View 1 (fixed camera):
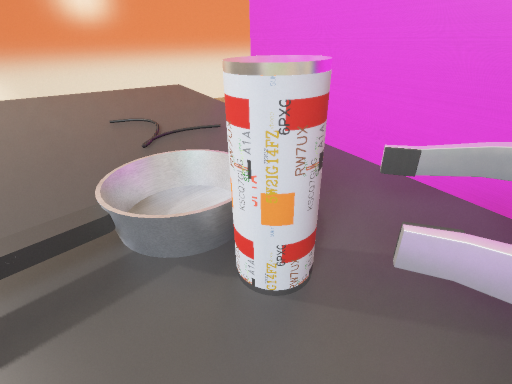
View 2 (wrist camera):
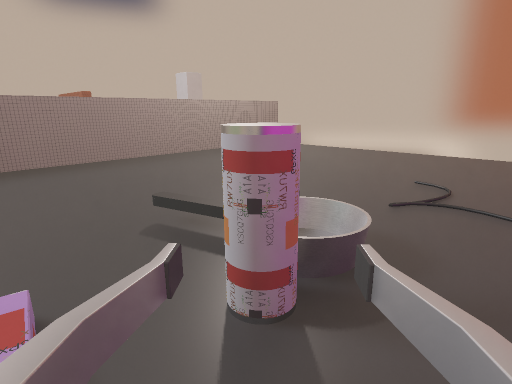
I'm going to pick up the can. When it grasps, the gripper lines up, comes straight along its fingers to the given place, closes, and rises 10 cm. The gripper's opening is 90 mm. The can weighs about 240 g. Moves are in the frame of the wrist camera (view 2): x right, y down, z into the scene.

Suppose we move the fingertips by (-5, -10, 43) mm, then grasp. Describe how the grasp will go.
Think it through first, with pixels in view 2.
Open fingertips: (190, 229) and (326, 230)
Their height above the table: 66 mm
Way in: clear.
The fingers overlap it by 8 mm from their tips.
They meet a corner or a slope.
That's too steep for friction to hold.
Answer: It slips out as the fingers close.

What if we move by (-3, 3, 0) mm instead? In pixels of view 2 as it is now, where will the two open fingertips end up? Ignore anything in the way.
(177, 265) and (350, 267)

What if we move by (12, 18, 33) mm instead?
(213, 276) and (357, 278)
